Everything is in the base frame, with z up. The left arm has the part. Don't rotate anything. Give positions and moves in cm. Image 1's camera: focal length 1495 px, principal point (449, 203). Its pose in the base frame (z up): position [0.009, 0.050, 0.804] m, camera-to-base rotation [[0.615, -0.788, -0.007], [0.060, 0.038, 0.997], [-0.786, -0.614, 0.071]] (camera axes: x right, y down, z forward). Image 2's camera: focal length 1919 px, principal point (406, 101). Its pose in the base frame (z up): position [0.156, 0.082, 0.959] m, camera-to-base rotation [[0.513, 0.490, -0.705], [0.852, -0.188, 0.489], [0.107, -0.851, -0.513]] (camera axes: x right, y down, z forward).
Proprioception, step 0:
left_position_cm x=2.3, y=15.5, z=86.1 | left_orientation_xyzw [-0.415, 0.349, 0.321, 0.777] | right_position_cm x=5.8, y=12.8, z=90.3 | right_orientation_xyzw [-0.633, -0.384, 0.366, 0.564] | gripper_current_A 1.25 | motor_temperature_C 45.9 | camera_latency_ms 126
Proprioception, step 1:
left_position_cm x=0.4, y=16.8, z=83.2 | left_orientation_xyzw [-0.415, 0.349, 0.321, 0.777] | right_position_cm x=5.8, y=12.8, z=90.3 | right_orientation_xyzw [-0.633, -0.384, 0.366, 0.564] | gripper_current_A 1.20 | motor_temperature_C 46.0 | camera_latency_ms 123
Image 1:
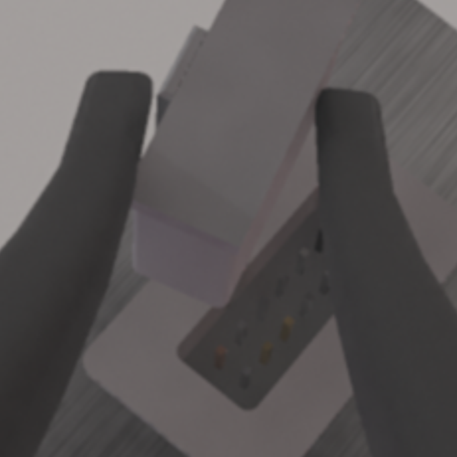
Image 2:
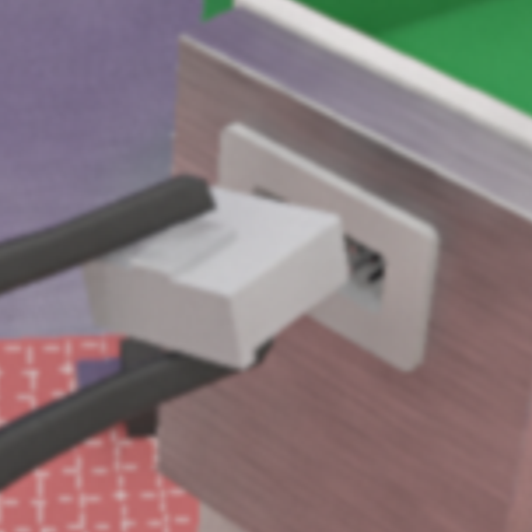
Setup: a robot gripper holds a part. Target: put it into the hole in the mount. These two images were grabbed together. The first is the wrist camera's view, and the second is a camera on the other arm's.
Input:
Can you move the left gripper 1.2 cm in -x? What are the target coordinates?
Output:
x=-0.8, y=16.8, z=83.2
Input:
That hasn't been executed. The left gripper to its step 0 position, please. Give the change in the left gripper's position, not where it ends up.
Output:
x=1.9, y=-1.3, z=2.9
